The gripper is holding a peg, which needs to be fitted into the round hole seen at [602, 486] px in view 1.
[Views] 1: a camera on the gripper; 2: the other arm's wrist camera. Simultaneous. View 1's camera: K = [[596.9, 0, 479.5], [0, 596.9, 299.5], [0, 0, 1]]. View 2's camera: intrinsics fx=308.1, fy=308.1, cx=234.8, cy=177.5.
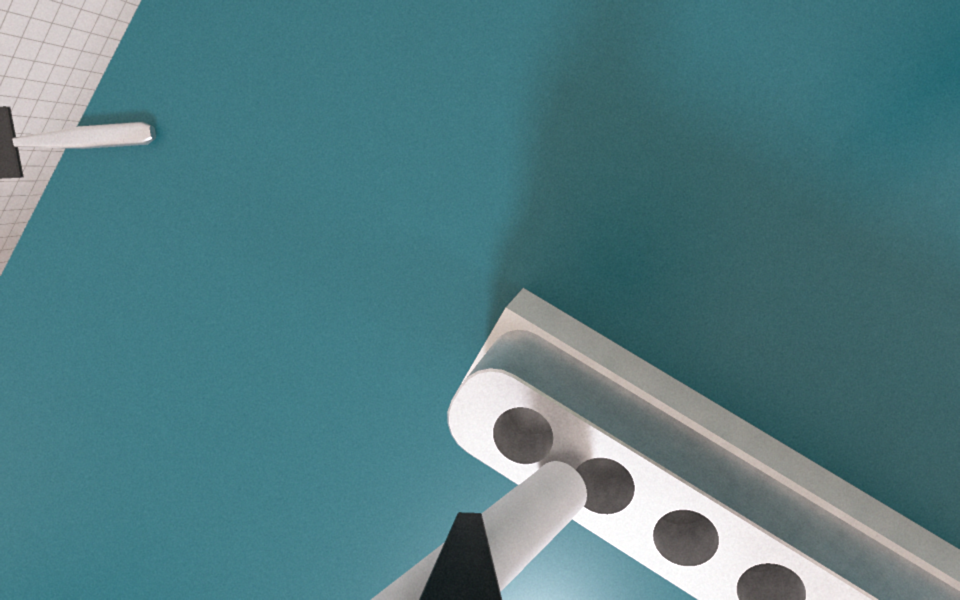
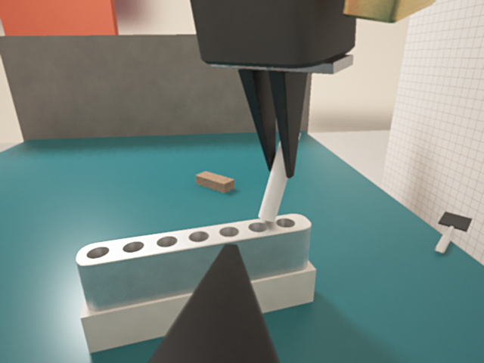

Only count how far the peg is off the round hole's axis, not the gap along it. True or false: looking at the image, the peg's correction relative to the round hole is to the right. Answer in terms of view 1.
True

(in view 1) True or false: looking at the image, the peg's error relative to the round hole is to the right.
False

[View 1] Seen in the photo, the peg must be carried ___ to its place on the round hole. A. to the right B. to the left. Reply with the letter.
A

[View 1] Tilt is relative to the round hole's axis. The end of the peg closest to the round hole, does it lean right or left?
It leans right.
